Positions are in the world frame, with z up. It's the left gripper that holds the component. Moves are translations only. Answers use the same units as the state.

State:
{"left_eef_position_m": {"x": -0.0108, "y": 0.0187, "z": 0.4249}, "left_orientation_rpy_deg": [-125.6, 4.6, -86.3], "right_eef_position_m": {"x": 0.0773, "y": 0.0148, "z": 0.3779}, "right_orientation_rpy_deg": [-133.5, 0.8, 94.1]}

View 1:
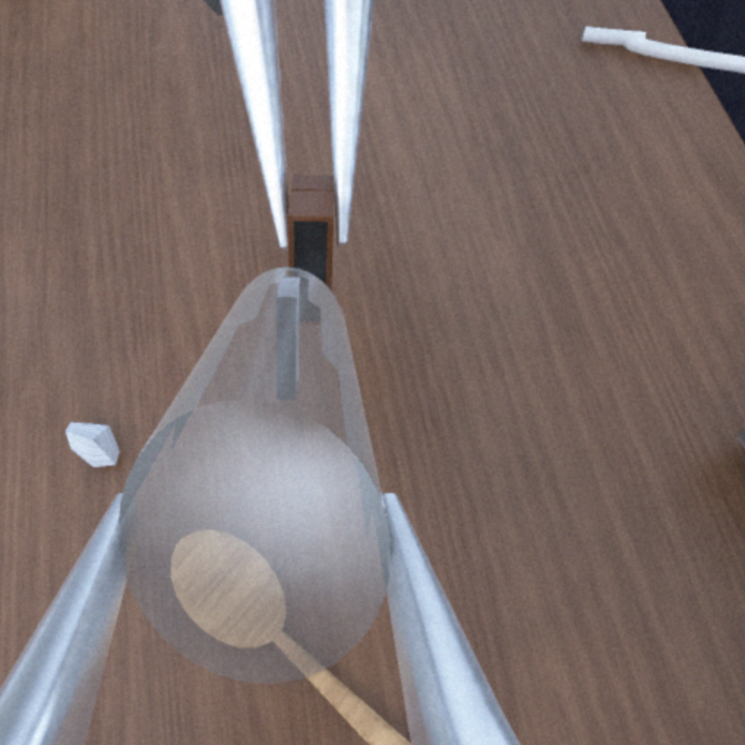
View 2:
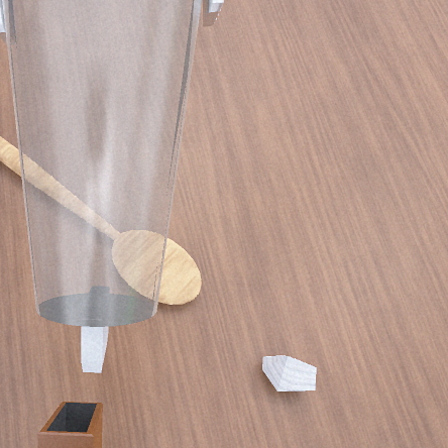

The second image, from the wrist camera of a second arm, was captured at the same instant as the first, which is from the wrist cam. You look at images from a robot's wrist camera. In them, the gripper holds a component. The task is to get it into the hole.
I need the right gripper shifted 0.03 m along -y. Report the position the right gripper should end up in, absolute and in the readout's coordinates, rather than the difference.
{"x": 0.0773, "y": -0.0152, "z": 0.3779}
